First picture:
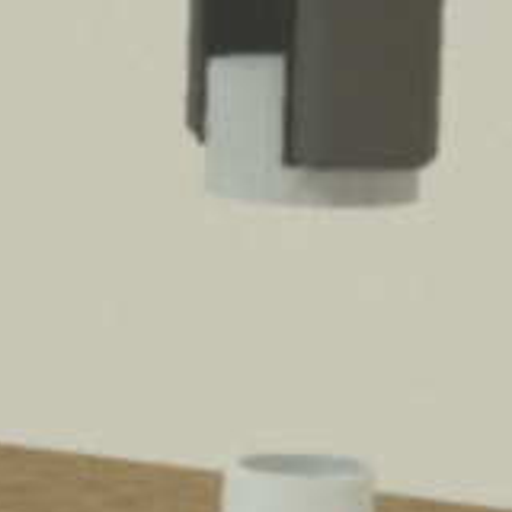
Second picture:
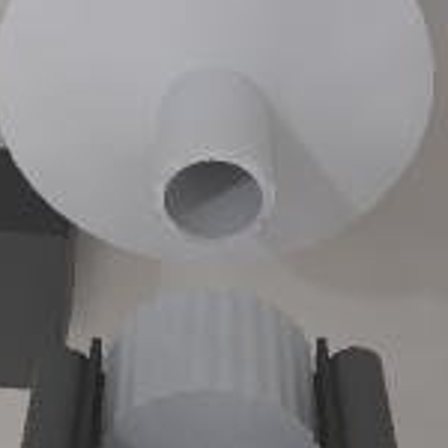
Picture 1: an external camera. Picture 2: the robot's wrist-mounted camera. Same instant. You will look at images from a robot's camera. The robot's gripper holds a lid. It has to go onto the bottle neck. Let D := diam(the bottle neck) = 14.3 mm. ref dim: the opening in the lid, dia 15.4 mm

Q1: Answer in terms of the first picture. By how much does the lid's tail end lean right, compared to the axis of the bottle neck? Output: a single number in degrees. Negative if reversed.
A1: 0

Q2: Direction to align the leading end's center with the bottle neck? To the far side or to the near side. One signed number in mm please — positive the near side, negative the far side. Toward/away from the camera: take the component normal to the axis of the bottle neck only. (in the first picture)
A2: -0.4
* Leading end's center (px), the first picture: [311, 195]
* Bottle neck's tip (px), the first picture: [299, 464]
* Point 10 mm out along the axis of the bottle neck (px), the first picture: [303, 360]
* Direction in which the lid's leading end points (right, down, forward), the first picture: [-0.04, 0.99, 0.16]
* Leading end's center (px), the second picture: [209, 362]
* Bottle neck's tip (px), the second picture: [213, 200]
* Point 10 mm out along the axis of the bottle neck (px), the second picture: [213, 256]
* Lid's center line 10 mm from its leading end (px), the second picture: [209, 445]
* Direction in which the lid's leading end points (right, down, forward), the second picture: [0.00, -0.56, 0.83]
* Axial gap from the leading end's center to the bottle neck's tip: 25.6 mm
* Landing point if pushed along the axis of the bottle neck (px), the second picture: [209, 200]
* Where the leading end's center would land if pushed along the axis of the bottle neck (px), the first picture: [302, 465]
